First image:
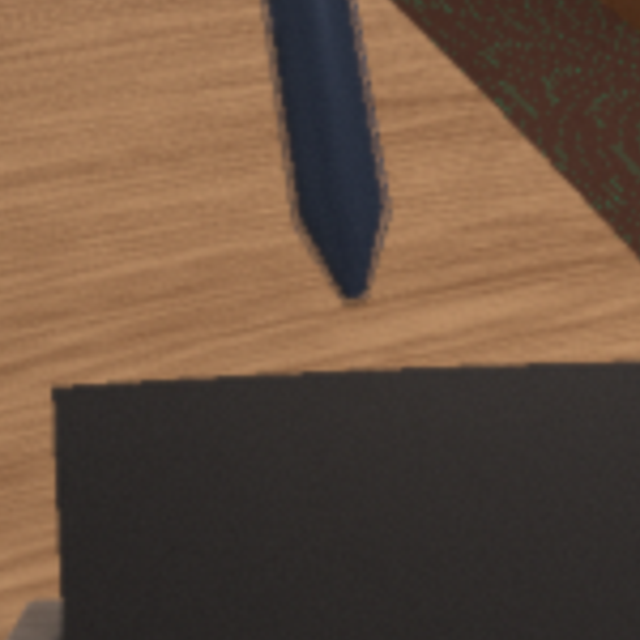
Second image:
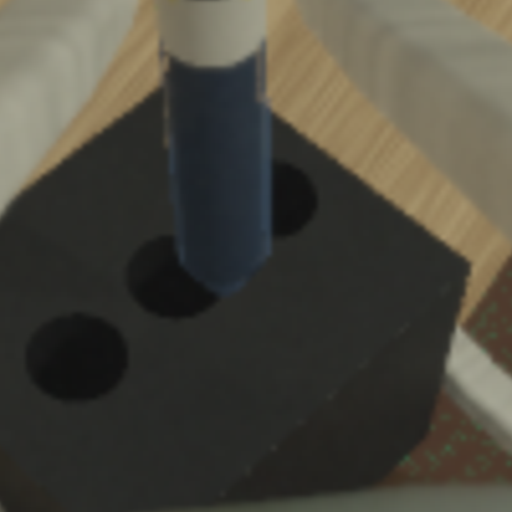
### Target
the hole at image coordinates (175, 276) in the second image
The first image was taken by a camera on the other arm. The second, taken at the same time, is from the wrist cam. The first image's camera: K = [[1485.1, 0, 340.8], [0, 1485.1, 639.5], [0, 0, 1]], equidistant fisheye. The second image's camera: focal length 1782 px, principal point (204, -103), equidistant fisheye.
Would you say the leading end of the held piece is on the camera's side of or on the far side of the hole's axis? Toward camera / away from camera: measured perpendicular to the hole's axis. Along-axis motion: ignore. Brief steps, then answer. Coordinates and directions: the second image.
The second image: tip at (225, 287), hole at (175, 276)
The first image: tip at (354, 302), hole at (373, 434)
Let g be the gap along the axis, d the offset away from the second image's camera, and s the offset to the right in the second image
s ≈ 6.1 mm
In the second image it looks -1.3 mm out along the axis: 0.54 g + 0.84 d - 0.02 s = -1.3
In the first image it looks 13.8 mm out along the axis: 0.97 g - 0.18 d + 0.14 s = 13.8
Solving: g = 11.7 mm, d = -8.9 mm
=> camera's side
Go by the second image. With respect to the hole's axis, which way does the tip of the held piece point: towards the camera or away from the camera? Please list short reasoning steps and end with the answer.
Tip at (225, 287)
50 mm back along its center line: (212, 25)
If it were straight, that would be at (239, 11)
The difference has a component of 14.1 px towards the camera
At about 7.82 px/mm, that's 14.1 / 7.82 = 1.8 mm
Its back end leans asin(1.8 / 50) = 2° that way, so its tip points away from the camera
=> away
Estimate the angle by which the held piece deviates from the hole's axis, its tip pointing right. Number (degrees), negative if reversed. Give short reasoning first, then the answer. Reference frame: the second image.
Tip at (225, 287)
50 mm back along its center line: (212, 25)
If it were straight, that would be at (239, 11)
The difference has a component of 27.4 px left
At about 10.35 px/mm, that's 27.4 / 10.35 = 2.6 mm
Its back end leans asin(2.6 / 50) = 3° that way, so its tip points right
=> 3
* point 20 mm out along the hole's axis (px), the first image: (359, 261)
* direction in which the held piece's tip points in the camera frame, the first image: [0.14, 0.99, -0.10]
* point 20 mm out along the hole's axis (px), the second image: (177, 185)
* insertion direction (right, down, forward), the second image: [-0.02, 0.70, 0.71]
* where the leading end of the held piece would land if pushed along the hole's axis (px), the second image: (222, 337)
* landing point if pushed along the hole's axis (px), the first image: (363, 410)
